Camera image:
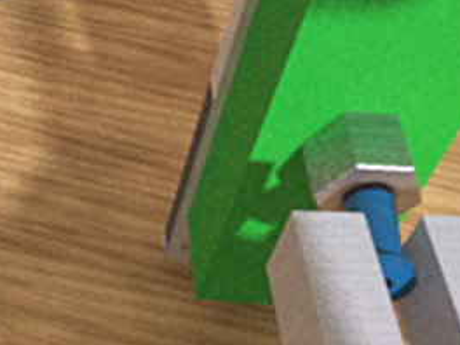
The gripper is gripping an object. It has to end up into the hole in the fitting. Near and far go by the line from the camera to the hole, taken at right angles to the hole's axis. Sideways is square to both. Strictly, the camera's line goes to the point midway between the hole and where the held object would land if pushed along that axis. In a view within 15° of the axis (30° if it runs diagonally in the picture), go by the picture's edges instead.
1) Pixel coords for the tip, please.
(369, 205)
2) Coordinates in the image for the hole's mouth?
(367, 200)
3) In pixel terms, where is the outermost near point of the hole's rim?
(363, 185)
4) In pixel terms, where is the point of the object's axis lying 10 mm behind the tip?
(376, 250)
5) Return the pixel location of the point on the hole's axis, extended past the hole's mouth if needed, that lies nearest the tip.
(372, 217)
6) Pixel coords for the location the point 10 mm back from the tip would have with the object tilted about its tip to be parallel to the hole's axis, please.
(382, 251)
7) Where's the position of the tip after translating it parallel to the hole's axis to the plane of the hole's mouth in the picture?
(365, 188)
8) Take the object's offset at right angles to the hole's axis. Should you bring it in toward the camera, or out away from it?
Out away from it
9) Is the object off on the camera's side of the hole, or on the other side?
the camera's side
